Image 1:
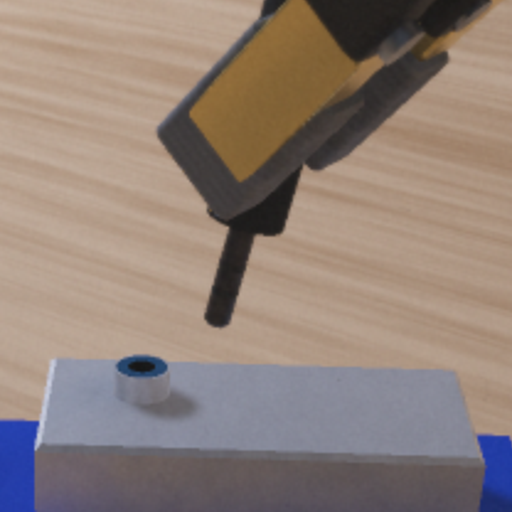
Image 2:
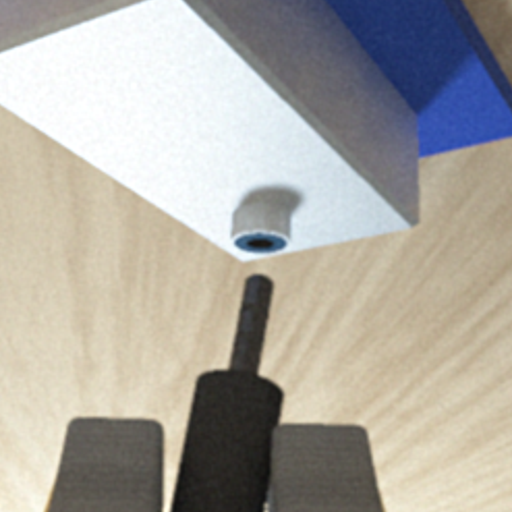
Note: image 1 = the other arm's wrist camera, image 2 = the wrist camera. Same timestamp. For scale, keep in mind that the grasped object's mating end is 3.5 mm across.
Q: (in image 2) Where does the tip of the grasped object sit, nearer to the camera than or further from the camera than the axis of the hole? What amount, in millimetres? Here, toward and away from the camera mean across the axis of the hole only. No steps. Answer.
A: 11 mm nearer

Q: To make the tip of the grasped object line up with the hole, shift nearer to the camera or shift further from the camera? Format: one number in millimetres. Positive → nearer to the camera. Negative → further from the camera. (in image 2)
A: -11

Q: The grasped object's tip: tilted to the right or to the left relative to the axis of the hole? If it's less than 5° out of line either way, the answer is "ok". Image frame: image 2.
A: right

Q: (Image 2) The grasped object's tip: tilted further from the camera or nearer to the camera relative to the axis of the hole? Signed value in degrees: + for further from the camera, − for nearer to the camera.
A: 9.7

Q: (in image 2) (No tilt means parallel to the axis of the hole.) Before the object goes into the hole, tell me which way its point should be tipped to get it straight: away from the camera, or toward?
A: Toward

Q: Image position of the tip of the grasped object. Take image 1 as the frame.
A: (215, 323)

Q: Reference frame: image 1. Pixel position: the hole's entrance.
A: (141, 366)

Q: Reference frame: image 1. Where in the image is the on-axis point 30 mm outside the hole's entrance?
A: (147, 145)

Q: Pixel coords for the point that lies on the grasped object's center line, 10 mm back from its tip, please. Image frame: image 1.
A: (236, 250)

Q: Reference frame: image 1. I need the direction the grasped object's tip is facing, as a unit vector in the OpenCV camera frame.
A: [-0.23, 0.82, 0.52]

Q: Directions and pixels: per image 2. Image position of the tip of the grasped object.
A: (260, 279)

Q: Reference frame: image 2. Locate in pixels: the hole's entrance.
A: (260, 243)

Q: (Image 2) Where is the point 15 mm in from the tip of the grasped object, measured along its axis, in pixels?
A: (238, 397)

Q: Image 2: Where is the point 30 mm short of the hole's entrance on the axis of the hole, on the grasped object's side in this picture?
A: (256, 475)

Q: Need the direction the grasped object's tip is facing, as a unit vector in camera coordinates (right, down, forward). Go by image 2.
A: [0.16, -0.91, 0.39]

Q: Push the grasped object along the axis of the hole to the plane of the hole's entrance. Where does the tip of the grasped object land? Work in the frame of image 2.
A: (261, 207)

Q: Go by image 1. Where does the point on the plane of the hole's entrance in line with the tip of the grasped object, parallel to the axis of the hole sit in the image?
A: (212, 386)

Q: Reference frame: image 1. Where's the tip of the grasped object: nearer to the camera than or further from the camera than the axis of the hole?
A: nearer
